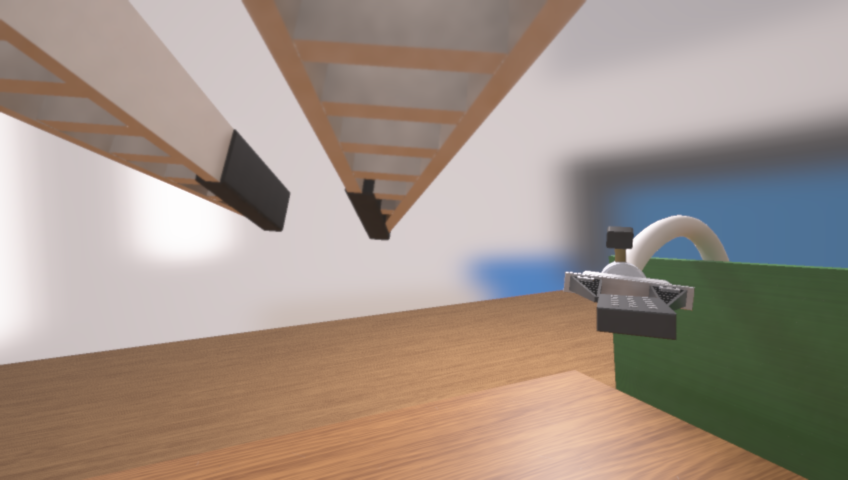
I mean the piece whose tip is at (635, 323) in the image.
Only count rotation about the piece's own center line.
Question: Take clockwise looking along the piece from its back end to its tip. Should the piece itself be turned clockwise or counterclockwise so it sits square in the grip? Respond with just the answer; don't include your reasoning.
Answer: Counterclockwise
